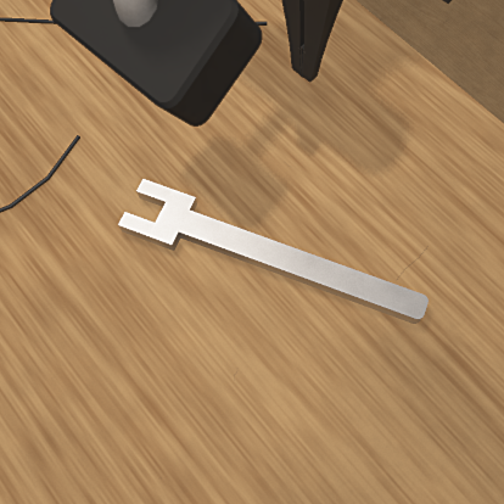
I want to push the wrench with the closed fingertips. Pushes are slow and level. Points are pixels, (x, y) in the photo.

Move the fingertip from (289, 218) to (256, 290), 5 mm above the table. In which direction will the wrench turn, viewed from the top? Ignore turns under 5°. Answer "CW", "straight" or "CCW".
CW
